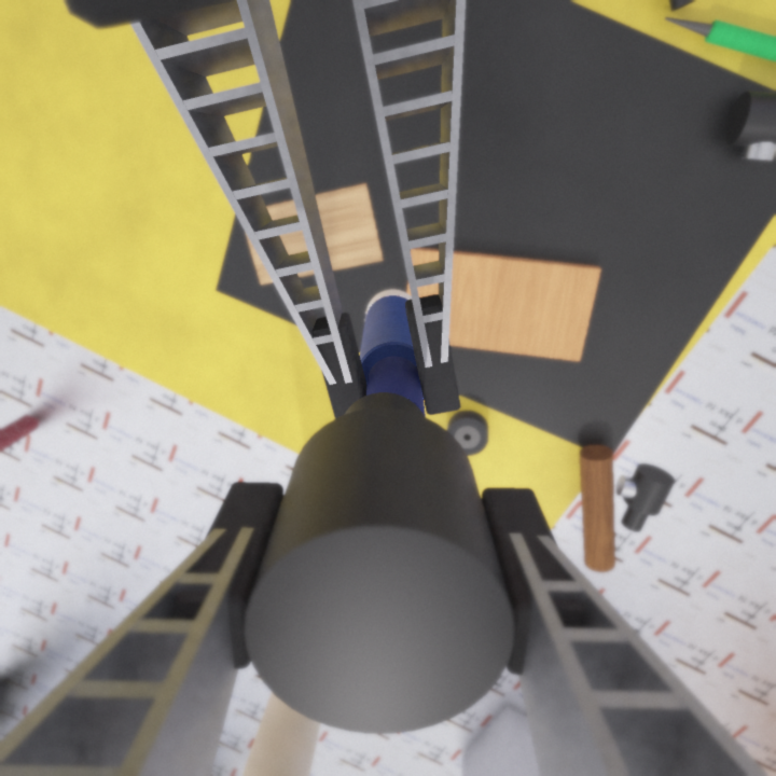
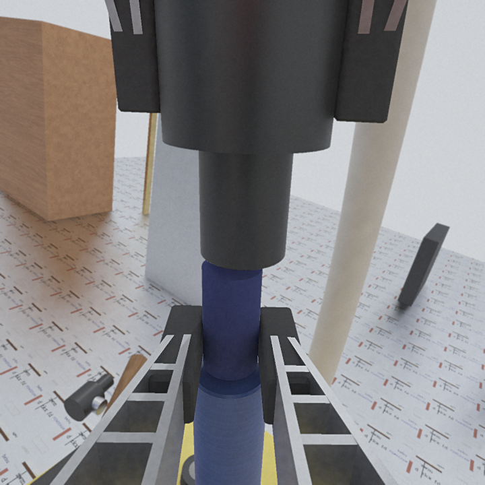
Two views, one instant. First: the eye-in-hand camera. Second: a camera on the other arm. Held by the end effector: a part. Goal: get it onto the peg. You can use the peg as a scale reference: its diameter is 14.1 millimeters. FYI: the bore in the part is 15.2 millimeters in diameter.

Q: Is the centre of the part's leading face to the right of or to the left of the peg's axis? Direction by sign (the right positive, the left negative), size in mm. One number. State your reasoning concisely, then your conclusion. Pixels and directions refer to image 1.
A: Leading end at (384, 432), peg at (395, 429)
Gap along the axis ≈ 1.9 mm
Pushed straight on, it lands at (384, 428)
Its miss has a component of 10.8 px to the left
Scale that way ≈ 4.57 px/mm
Offset = 10.8 / 4.57 = 2.4 mm
=> -2.4
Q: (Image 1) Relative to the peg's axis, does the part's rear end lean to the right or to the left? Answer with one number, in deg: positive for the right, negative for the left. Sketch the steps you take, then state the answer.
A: Leading end at (384, 432)
50 mm back along its center line: (380, 598)
If it were straight, that would be at (380, 598)
The difference has a component of 0.0 px to the left
At about 7.53 px/mm, that's 0.0 / 7.53 = 0.0 mm
Its rear end leans asin(0.0 / 50) = 0° that way
=> 0
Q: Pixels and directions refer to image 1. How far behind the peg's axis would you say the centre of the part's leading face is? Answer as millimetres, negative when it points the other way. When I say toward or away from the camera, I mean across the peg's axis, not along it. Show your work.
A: Image 1: leading end at (384, 432), peg at (395, 429)
Image 2: leading end at (242, 251), peg at (232, 257)
Let g be the gap along the axis, d the offset away from image 1's camera, and s the offset to the right in image 1
s ≈ -2.4 mm
In image 1 it looks 0.7 mm out along the axis: 0.43 g + 0.9 d + 0.02 s = 0.7
In image 2 it looks 1.5 mm out along the axis: 0.9 g + 0.42 d + 0.09 s = 1.5
Solving: g = 2.0 mm, d = -0.1 mm
=> -0.1
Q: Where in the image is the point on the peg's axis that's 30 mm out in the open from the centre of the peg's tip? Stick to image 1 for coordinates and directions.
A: (396, 506)
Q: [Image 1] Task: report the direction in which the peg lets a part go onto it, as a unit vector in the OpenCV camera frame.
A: [0.00, -0.37, 0.93]
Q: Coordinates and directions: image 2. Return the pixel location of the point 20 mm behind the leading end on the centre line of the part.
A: (245, 161)
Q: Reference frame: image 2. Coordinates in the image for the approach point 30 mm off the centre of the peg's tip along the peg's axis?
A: (235, 119)
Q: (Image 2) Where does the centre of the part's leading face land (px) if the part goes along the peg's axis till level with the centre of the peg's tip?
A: (242, 259)
